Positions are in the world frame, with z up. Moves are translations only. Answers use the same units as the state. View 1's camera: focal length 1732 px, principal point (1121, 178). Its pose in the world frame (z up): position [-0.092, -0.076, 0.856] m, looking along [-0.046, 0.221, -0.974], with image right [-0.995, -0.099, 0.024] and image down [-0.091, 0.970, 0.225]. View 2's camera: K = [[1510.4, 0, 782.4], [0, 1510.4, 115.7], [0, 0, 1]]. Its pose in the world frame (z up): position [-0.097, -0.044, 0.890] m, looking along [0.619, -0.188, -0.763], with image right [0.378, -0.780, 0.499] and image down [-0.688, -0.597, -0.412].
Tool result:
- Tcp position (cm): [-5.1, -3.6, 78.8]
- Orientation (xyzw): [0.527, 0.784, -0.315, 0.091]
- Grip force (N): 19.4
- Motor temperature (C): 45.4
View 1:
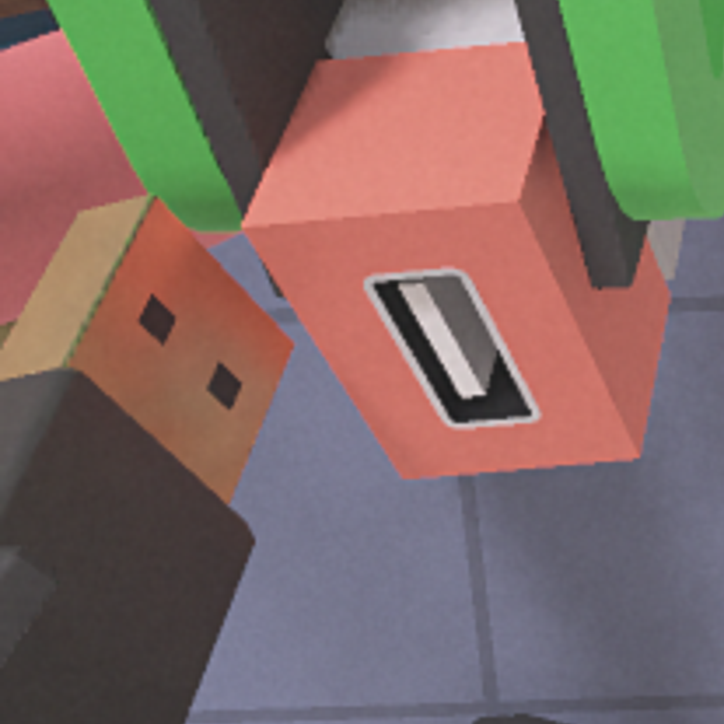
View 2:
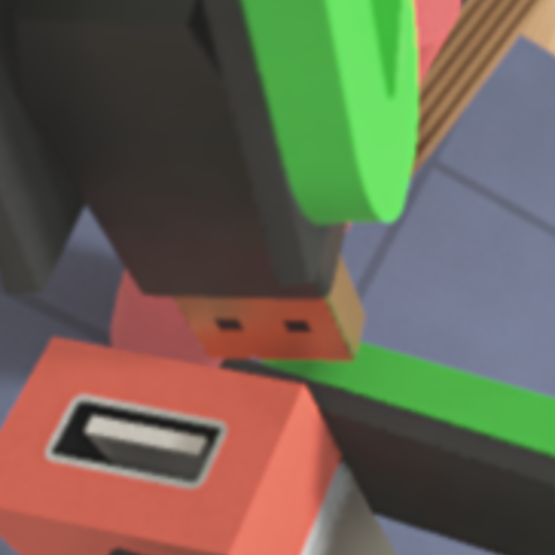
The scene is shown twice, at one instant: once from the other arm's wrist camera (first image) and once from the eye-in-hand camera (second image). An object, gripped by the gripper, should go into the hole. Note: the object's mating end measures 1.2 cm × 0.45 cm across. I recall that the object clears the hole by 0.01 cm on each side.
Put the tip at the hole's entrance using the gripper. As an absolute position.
[-6.3, -3.2, 78.4]
